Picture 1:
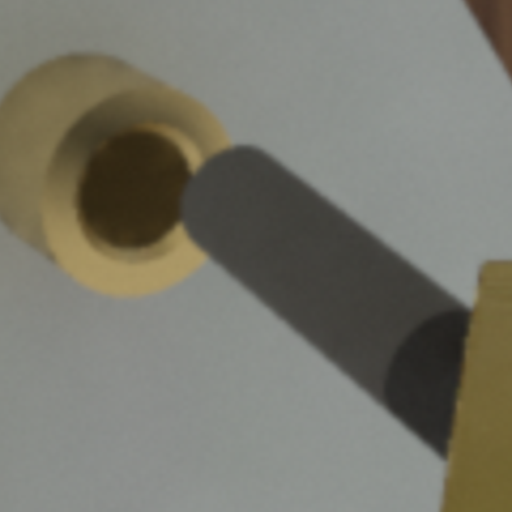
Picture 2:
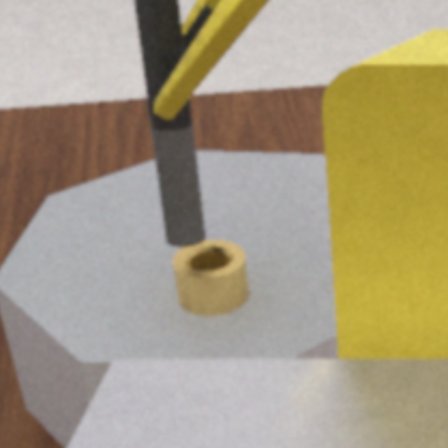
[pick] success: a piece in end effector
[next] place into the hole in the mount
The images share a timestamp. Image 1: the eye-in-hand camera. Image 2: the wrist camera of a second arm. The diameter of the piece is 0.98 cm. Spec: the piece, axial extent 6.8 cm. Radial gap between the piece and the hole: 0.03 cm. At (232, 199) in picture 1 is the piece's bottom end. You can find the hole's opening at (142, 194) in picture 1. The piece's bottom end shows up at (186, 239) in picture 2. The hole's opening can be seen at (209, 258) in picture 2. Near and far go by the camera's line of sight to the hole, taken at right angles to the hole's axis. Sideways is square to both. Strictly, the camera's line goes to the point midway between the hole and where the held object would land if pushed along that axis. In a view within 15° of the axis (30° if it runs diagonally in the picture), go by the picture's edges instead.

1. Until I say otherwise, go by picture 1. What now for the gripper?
Tilt the piece's rear end 6° toward the top of the picture and 5° to the near side, pivoting on its tip. Shift the piece 3.5 mm toward the bottom of the picture and 3.6 mm to the near side. Then slide it straight in.
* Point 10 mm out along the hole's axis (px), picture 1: (201, 230)
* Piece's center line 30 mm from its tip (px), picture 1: (442, 371)
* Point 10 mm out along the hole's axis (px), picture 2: (205, 224)
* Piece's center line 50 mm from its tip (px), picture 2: (161, 37)
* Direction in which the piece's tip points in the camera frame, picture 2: [-0.01, 0.88, 0.47]
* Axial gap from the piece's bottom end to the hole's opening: 6.3 mm
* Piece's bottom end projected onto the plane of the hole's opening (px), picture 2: (189, 260)
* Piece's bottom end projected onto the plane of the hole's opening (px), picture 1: (194, 177)

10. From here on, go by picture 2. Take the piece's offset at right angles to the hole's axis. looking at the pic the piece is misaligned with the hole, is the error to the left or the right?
to the left

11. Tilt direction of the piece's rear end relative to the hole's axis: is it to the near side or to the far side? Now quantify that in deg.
Far side, 7°

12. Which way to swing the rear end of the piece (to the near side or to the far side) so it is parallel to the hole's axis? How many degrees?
Near side, 7°
